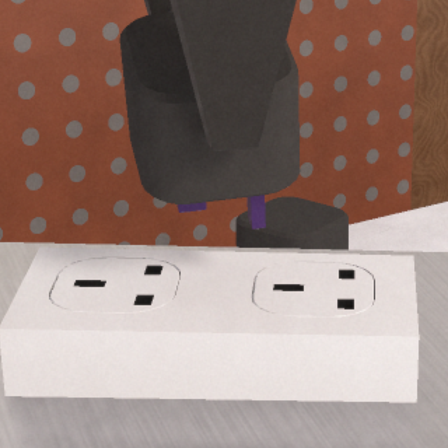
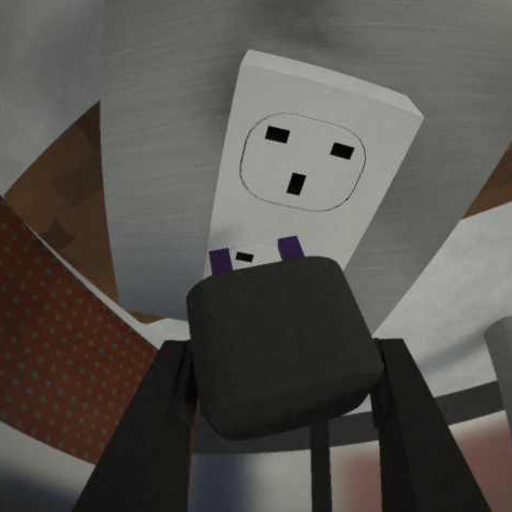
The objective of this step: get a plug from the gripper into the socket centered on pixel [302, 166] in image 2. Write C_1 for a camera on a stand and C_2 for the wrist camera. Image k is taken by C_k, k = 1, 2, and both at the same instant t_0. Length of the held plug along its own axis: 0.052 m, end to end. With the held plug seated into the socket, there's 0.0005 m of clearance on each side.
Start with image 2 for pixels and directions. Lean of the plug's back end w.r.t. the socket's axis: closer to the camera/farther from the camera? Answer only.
Farther
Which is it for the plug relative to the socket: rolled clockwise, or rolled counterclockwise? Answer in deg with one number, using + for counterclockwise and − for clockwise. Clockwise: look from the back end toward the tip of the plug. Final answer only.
14.5
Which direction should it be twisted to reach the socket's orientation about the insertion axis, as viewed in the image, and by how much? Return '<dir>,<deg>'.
clockwise,14.5
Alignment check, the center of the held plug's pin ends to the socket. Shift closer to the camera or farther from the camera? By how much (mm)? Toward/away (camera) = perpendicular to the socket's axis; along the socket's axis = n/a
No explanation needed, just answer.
Closer, 26 mm
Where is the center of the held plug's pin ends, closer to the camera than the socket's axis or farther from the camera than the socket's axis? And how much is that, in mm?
Farther, 26 mm
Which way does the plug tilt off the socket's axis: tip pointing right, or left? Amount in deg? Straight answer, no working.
Left, 15.2°
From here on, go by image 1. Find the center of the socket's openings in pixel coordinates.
(314, 288)
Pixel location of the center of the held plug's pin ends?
(217, 205)
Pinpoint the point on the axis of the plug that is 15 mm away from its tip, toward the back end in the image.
(214, 162)
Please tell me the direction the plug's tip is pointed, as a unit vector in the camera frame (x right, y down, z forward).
[-0.07, 0.73, 0.68]
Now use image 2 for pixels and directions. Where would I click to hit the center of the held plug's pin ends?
(254, 265)
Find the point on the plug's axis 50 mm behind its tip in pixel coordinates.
(294, 406)
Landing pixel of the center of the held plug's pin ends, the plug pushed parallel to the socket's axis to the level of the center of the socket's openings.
(259, 223)
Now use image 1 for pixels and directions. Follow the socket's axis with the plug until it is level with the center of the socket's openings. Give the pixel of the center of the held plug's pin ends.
(219, 274)
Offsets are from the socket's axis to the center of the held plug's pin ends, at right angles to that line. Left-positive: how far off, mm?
28 mm
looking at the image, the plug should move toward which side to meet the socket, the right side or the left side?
the right side
